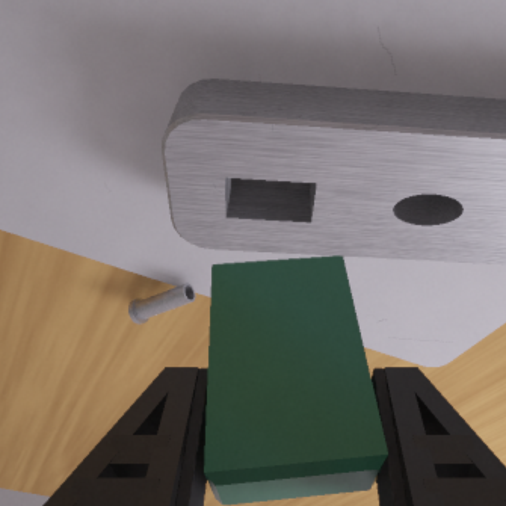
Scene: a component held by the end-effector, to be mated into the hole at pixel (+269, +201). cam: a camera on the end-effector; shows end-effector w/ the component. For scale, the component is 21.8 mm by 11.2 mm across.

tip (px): [278, 275]
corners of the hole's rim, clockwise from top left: [224, 177], [316, 183], [311, 222], [225, 217]
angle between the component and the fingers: 7°
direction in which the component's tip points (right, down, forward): [-0.09, -0.71, 0.69]
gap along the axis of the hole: 45.6 mm
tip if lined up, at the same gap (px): [261, 339]
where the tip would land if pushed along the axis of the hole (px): [282, 140]

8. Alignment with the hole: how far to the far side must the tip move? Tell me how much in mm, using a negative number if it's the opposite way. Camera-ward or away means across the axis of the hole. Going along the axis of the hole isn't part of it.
19.6

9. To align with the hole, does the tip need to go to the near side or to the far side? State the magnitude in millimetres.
far side, 19.6 mm

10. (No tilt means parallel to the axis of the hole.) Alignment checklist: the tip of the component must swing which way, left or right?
right

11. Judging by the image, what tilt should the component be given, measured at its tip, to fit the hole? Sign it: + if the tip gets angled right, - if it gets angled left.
6°

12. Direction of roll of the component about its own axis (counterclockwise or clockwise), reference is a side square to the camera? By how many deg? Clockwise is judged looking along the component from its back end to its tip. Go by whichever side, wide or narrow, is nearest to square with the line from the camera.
clockwise, 2°

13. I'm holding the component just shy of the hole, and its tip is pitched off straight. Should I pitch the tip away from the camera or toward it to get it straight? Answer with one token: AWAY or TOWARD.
AWAY

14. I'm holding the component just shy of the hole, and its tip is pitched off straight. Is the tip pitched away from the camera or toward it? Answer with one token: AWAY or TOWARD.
TOWARD

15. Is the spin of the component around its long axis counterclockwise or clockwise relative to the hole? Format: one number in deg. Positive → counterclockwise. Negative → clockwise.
4
